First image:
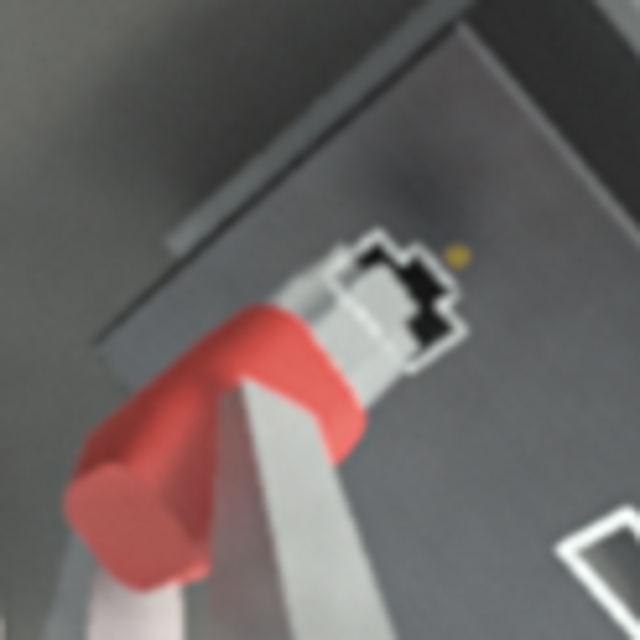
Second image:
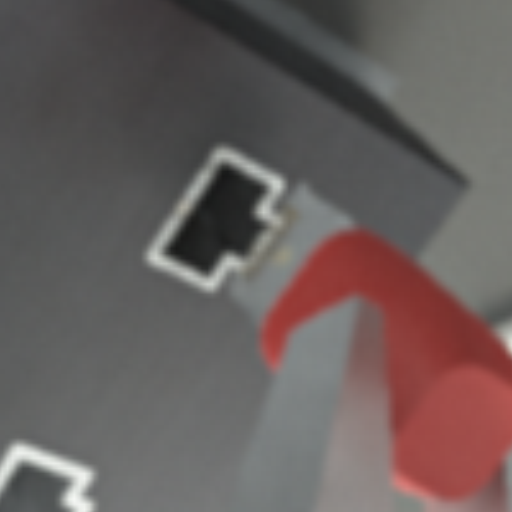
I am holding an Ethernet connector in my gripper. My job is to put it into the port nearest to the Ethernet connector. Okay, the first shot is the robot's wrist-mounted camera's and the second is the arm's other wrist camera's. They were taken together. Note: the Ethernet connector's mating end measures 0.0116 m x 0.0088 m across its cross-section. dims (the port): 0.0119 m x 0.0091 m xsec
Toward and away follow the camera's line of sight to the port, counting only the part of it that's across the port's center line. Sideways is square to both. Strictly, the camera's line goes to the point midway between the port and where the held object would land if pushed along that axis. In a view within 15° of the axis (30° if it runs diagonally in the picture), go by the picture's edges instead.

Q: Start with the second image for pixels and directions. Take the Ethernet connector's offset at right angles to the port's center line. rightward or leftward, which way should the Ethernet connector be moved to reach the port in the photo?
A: leftward
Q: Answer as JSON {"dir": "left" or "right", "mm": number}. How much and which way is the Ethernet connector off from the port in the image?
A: {"dir": "right", "mm": 3.5}
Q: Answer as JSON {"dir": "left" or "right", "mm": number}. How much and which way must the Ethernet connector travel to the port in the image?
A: {"dir": "left", "mm": 3.5}
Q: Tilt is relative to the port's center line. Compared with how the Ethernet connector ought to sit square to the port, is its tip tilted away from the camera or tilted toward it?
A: Away from the camera
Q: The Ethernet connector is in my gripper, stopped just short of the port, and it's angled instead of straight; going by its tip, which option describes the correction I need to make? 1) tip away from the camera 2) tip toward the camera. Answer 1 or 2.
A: 2
